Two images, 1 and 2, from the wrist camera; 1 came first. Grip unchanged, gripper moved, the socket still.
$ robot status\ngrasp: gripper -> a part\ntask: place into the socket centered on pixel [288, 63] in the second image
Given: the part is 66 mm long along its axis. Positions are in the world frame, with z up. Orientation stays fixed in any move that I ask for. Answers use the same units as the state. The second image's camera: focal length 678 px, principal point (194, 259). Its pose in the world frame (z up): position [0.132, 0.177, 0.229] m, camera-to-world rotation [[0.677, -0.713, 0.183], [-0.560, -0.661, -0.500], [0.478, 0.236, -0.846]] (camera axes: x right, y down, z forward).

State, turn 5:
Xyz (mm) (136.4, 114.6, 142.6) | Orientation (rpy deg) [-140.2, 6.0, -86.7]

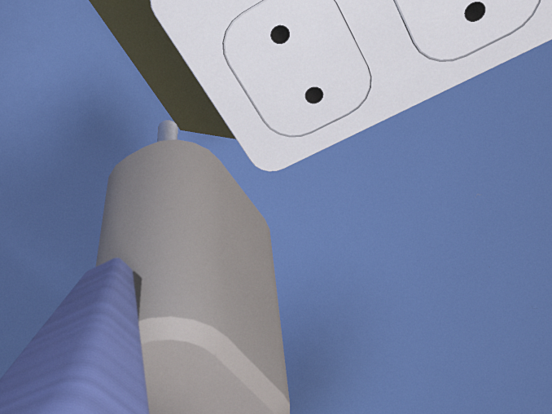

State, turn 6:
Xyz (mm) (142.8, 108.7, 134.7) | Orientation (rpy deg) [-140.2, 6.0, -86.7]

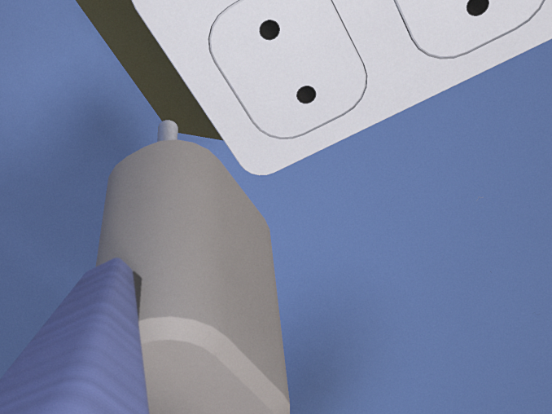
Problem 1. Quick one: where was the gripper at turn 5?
(136.4, 114.6, 142.6)
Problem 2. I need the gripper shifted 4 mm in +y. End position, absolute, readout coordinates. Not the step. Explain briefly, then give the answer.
Now at (142.8, 108.7, 134.7)
Move by (0.0, 4.0, 0.0)
x: 142.8 + 0.0 = 142.8
y: 108.7 + 4.0 = 112.7
z: 134.7 + 0.0 = 134.7
Answer: (142.8, 112.7, 134.7)
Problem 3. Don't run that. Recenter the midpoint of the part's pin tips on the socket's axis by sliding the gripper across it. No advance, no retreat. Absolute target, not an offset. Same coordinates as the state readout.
(161.8, 107.2, 150.8)
